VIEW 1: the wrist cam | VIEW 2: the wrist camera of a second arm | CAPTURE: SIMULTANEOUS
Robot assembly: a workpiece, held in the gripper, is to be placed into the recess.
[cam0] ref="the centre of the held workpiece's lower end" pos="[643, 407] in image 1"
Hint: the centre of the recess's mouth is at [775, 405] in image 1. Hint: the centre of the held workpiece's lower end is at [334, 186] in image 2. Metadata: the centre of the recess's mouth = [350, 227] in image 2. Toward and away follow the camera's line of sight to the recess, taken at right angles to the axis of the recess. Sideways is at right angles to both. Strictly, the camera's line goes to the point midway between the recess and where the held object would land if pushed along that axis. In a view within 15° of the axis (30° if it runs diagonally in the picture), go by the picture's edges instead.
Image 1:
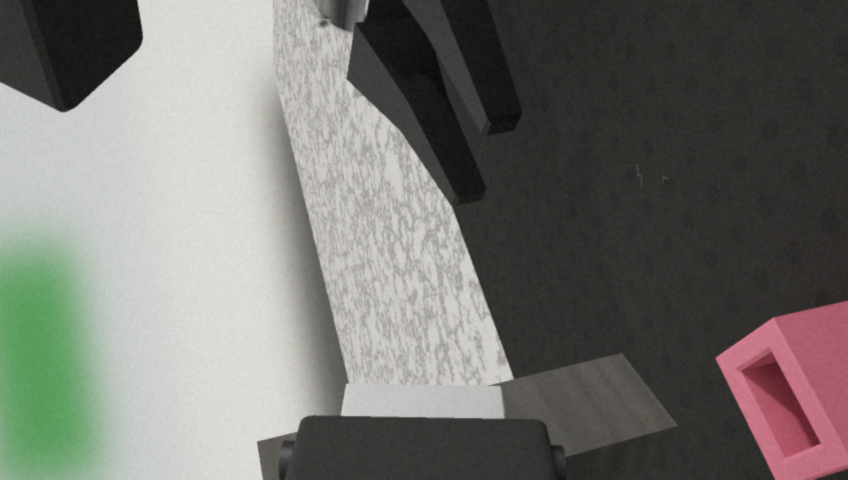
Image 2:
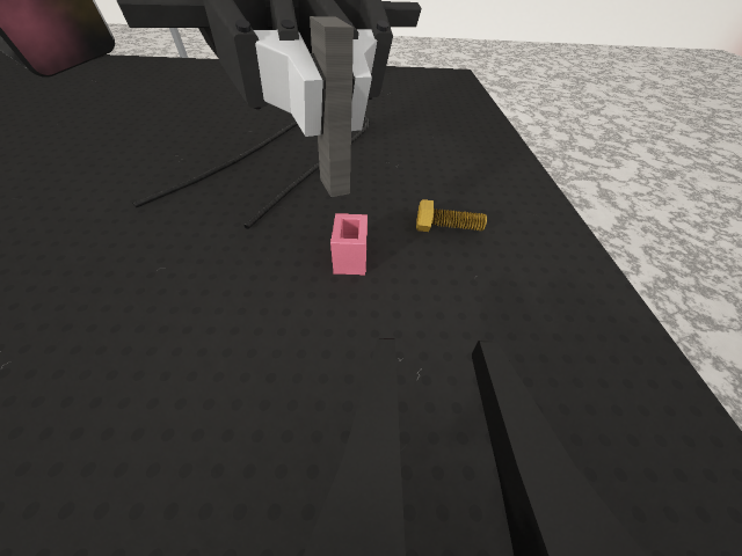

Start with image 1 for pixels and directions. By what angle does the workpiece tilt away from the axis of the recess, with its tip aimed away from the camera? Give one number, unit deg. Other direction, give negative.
-2

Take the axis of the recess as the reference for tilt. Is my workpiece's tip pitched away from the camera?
No.

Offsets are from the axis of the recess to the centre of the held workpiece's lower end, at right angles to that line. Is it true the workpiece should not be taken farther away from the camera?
No

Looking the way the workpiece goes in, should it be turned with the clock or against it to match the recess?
With it

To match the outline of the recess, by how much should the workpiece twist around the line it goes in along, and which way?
Clockwise, 26°.
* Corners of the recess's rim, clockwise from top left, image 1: [737, 371], [769, 351], [818, 444], [781, 459]
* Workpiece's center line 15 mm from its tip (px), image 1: [559, 429]
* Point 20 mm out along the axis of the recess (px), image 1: [681, 431]
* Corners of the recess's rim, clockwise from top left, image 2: [342, 218], [359, 218], [358, 238], [339, 237]
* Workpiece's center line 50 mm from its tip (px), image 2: [331, 61]
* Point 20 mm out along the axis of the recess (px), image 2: [349, 197]
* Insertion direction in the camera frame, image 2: [-0.03, 0.65, 0.76]
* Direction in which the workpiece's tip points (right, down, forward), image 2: [-0.07, 0.65, 0.76]
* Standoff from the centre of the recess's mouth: 29.0 mm
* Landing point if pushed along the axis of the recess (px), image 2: [338, 232]
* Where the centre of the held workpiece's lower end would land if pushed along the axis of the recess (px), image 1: [785, 371]

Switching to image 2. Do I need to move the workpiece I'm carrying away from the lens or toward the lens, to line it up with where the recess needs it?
I need to move it away from the lens.

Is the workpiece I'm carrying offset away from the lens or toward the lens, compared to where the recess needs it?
It's offset toward the lens.
